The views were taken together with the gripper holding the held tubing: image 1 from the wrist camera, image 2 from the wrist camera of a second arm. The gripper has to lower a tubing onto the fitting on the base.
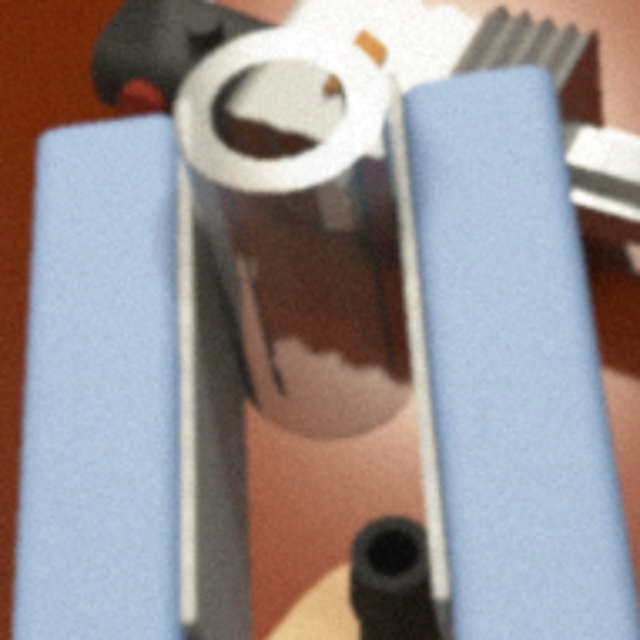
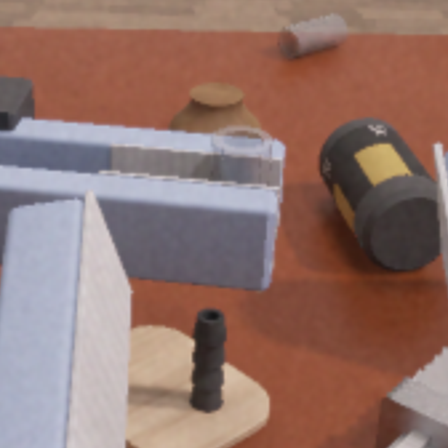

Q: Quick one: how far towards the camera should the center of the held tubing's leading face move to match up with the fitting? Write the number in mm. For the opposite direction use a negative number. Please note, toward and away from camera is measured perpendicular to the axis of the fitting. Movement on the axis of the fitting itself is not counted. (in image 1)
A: +5
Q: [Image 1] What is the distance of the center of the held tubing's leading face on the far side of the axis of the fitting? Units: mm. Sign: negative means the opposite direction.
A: +5
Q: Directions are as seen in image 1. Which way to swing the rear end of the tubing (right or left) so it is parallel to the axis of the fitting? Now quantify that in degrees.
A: left, 1°
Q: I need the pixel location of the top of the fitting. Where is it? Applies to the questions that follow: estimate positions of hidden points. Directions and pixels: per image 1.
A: [392, 552]
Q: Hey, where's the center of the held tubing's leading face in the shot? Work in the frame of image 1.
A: [332, 362]
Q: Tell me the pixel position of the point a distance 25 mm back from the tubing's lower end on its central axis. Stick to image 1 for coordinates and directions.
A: [281, 120]
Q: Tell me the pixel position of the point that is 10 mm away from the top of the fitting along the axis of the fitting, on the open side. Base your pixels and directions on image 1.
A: [376, 478]
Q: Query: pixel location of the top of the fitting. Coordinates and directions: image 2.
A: [210, 315]
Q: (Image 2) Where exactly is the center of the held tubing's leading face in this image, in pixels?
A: [235, 246]
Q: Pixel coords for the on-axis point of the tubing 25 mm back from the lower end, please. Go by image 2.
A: [242, 144]
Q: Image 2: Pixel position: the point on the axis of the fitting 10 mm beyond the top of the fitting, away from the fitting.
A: [212, 277]
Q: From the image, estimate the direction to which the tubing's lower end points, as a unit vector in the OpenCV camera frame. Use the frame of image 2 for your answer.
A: [-0.02, 0.88, 0.48]
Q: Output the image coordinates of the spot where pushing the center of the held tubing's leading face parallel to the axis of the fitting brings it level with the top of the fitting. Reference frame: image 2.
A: [232, 313]
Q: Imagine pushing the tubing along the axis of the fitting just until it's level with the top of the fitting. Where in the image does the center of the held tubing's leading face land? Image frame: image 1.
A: [364, 499]
